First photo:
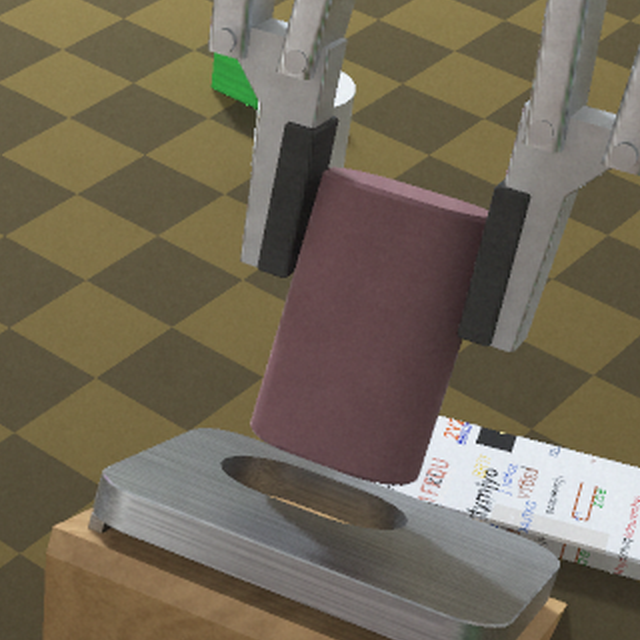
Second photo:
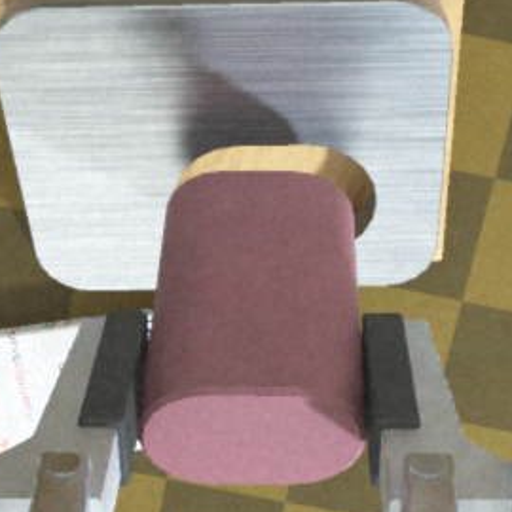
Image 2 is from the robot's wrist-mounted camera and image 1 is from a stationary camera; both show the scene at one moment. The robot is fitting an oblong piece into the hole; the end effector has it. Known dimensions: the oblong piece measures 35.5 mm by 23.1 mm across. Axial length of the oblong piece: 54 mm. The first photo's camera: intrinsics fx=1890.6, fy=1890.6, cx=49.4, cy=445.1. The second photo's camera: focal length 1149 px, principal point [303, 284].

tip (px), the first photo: [332, 454]
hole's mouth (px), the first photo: [313, 491]
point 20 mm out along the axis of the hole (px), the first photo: [341, 400]
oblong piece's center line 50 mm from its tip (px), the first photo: [405, 214]
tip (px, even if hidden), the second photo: [259, 216]
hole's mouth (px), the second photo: [275, 203]
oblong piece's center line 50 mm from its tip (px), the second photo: [252, 419]
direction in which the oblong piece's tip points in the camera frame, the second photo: [-0.01, -0.68, 0.73]
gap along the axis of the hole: 10.1 mm
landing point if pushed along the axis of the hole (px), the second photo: [260, 184]
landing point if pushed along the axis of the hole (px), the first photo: [318, 500]
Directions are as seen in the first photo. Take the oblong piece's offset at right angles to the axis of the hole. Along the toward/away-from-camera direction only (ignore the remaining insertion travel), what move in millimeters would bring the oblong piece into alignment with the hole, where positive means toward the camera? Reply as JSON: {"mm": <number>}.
{"mm": -5.3}
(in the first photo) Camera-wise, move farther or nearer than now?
Farther
